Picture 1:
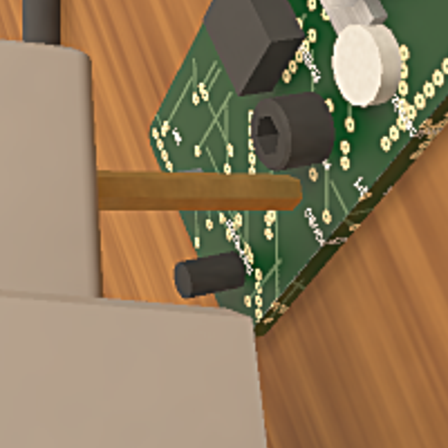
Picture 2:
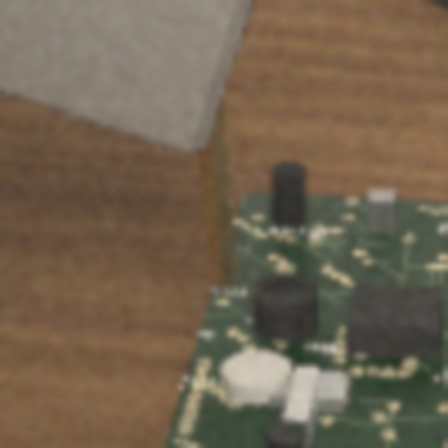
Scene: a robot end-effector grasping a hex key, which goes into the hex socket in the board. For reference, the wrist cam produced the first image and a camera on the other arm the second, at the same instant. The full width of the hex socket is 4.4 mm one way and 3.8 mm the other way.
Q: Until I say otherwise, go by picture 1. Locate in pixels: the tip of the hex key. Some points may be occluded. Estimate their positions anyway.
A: [291, 192]
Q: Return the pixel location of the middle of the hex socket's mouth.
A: [267, 135]
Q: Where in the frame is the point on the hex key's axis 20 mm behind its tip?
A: [132, 191]
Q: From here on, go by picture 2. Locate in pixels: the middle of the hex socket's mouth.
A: [285, 285]
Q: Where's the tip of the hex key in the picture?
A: [223, 279]
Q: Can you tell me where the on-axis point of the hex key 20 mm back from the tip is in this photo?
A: [213, 150]
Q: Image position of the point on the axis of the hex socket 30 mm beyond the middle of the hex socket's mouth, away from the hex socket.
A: [281, 41]
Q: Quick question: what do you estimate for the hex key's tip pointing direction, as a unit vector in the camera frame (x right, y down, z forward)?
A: [0.00, 0.66, 0.75]
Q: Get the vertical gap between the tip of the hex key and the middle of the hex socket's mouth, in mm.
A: 0.6 mm
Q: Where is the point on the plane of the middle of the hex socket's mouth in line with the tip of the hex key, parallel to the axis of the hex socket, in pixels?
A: [223, 283]
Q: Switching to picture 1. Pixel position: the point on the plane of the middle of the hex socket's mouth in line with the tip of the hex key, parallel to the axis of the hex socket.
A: [296, 191]
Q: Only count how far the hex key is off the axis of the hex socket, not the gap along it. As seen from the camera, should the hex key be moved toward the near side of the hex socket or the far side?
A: far
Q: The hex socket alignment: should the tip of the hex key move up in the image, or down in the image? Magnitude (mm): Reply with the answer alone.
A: up, 6.1 mm
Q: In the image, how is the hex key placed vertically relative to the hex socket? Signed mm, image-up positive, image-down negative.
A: -6.1 mm
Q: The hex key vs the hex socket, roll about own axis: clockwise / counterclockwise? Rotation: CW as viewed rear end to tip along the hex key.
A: clockwise
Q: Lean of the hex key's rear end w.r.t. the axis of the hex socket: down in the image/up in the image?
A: up
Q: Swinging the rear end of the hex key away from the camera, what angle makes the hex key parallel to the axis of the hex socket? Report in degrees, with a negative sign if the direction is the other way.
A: 15
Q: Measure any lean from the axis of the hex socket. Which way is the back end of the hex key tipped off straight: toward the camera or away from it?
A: The back end is tipped toward the camera.
